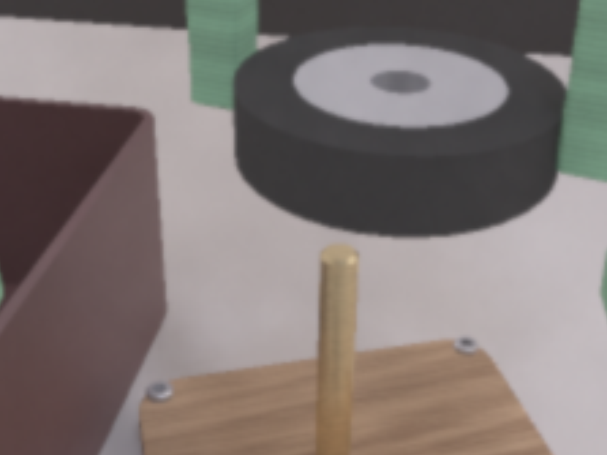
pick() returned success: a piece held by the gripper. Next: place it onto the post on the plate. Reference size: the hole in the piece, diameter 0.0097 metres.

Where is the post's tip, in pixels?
x=339, y=251
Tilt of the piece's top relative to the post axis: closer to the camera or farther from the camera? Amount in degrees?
0 deg
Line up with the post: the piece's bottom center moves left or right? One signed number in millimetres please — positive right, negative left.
-9
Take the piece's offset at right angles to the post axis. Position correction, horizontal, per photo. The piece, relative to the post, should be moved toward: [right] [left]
Left
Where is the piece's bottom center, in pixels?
x=396, y=157
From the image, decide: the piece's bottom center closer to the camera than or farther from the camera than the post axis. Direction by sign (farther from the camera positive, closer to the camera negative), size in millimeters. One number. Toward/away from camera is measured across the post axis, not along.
-17
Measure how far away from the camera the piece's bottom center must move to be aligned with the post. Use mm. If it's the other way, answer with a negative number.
17
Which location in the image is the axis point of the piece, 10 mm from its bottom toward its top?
x=399, y=101
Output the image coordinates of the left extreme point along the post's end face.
x=324, y=250
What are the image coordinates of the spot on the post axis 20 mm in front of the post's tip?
x=342, y=159
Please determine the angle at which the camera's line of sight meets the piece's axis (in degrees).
64 deg
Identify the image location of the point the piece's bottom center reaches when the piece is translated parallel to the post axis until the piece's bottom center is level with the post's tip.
x=386, y=303
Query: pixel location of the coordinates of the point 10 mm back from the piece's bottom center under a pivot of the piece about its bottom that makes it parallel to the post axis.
x=399, y=101
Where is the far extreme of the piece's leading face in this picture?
x=395, y=95
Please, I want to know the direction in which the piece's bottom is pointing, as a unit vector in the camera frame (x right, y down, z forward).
[-0.05, 0.88, 0.48]
